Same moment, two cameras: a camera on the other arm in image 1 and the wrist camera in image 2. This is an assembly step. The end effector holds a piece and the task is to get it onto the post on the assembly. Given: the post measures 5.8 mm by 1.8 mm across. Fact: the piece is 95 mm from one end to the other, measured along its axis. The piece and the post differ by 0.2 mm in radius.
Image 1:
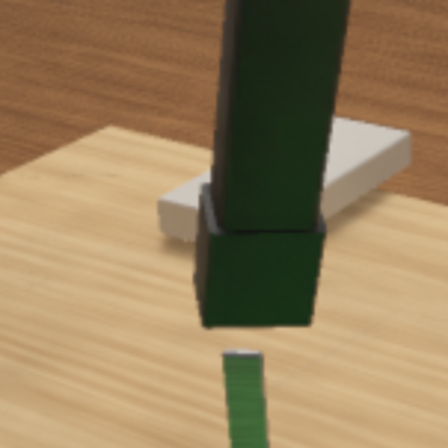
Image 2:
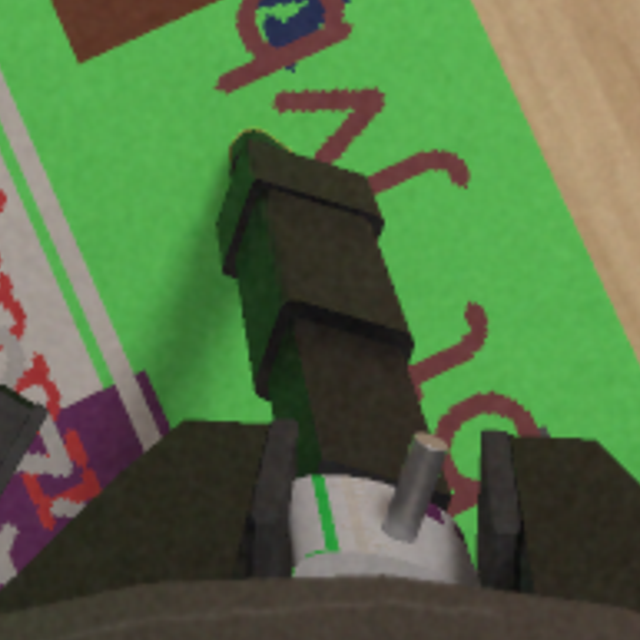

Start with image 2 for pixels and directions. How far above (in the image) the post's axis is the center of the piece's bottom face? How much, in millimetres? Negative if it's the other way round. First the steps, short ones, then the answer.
Leading end at (292, 201), post at (276, 190)
Gap along the axis ≈ 7.6 mm
Pushed straight on, it lands at (290, 198)
Its miss has a component of 7.9 px down in the image
Scale that way ≈ 8.63 px/mm
Offset = 7.9 / 8.63 = 0.9 mm
Answer: -0.9

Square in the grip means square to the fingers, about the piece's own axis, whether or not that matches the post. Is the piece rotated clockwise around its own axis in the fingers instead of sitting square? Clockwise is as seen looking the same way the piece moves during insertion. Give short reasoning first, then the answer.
Across its leading end, its midline runs from (229, 182) to (354, 220)
Square in the fingers, that would run from (226, 201) to (357, 202)
So it's rolled about 17° clockwise
Answer: yes

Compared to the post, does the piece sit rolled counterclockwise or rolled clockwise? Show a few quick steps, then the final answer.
Across its leading end, its midline runs from (229, 182) to (354, 220)
Matched to the post, that would run from (238, 165) to (345, 237)
So it's rolled about 17° counterclockwise
Answer: counterclockwise

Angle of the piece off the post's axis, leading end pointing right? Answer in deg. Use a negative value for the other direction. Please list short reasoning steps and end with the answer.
Leading end at (292, 201)
50 mm back along its center line: (333, 363)
If it were straight, that would be at (307, 230)
The difference has a component of 27.3 px right
At about 10.93 px/mm, that's 27.3 / 10.93 = 2.5 mm
Its rear end leans asin(2.5 / 50) = 3° that way, so its leading end points left
Answer: -3

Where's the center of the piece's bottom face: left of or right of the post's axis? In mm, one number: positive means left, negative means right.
-1.6

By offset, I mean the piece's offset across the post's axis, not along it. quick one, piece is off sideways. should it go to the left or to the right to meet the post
to the left

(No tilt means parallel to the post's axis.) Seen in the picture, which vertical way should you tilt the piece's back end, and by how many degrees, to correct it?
Up, 14°
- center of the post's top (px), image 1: (242, 351)
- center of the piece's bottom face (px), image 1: (251, 303)
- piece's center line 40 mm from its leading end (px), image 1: (282, 39)
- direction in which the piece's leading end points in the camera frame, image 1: [-0.14, 0.73, 0.67]
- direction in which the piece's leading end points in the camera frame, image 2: [-0.12, -0.11, 0.99]
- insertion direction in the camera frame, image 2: [-0.07, 0.14, 0.99]
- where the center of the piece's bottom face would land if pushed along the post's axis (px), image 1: (255, 351)
